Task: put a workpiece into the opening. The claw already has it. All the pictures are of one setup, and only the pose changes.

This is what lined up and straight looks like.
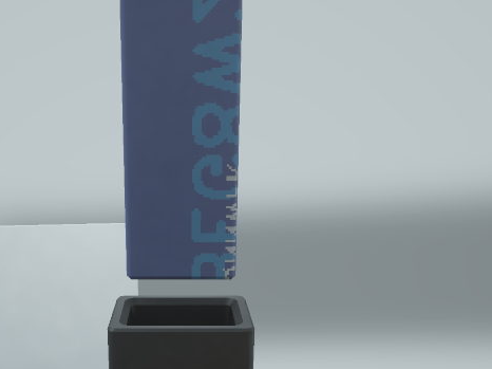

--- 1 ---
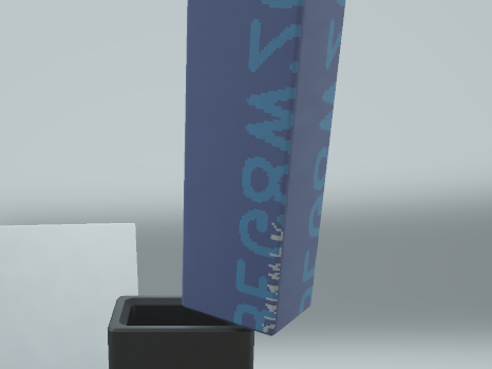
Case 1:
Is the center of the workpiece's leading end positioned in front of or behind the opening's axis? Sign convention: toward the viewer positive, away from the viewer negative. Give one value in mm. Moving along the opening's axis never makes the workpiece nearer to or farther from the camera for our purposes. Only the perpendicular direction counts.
3.5
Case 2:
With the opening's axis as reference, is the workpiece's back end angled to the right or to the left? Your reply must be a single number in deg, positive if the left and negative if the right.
-1
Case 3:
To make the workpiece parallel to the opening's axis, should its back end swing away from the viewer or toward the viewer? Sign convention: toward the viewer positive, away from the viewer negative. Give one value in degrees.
-9
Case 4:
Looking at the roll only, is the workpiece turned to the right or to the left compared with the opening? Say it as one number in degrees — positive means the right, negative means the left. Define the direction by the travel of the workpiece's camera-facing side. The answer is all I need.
-35
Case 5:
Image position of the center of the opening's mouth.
[181, 310]
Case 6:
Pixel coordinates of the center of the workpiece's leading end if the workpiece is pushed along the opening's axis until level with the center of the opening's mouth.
[245, 318]
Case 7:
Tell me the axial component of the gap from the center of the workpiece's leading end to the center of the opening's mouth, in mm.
1.6
